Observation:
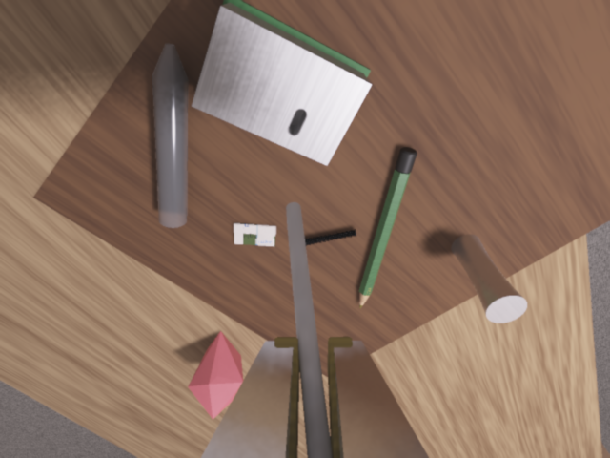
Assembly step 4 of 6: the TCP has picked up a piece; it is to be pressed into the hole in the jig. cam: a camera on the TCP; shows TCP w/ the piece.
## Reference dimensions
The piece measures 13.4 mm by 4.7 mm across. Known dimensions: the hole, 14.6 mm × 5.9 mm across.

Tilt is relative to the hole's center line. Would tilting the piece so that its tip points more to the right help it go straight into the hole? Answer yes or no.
yes
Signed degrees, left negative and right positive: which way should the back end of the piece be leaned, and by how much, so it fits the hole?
-5°
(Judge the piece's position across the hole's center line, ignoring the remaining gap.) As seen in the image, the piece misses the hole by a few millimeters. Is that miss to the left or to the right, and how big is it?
To the left, 1.3 mm
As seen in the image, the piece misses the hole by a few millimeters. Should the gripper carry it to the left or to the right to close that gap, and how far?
To the right, 1.3 mm
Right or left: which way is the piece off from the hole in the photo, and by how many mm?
Left, 1.3 mm
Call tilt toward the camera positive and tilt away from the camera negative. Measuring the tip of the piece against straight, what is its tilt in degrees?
+12°
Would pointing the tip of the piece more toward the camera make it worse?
Yes
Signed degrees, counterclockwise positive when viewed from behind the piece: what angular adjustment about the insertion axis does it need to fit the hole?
-27
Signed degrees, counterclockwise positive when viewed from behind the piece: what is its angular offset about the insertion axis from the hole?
+27
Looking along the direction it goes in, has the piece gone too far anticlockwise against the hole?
Yes
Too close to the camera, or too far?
Too far.
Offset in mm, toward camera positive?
-3.1 mm
